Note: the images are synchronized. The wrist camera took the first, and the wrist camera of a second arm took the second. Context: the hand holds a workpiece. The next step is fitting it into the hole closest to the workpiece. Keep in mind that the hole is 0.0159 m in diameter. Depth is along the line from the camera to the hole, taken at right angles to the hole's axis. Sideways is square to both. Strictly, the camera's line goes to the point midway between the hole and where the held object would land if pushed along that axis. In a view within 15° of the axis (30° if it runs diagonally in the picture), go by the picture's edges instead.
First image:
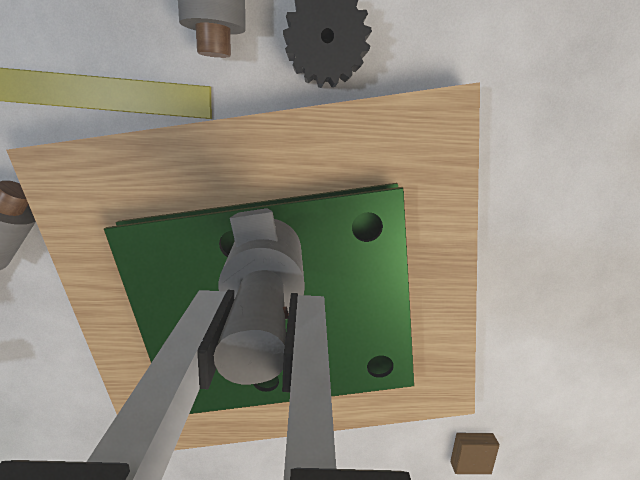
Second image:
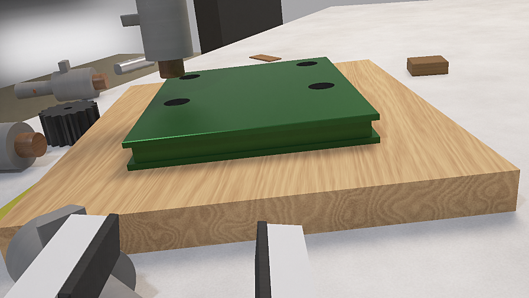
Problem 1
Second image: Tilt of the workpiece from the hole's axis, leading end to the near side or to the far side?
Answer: near side
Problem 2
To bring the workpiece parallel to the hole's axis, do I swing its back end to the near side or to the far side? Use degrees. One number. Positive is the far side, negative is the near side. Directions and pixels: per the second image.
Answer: -3
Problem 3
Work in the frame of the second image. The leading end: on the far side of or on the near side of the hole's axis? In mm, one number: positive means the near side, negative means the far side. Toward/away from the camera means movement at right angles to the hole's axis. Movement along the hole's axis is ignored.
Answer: -20.3
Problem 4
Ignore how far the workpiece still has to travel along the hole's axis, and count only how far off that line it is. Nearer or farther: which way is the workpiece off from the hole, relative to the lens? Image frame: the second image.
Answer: Farther
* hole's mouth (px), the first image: (234, 245)
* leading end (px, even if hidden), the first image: (269, 241)
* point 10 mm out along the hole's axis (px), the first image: (230, 252)
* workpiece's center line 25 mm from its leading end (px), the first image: (266, 261)
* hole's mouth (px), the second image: (176, 102)
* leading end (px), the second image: (172, 76)
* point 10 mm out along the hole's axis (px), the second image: (174, 85)
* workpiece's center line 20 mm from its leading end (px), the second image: (167, 44)
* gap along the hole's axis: 11.6 mm
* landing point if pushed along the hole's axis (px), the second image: (176, 94)
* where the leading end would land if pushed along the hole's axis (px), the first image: (271, 233)
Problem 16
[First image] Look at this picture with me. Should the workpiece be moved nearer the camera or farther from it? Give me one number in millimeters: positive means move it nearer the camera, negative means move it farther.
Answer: -14.3 mm
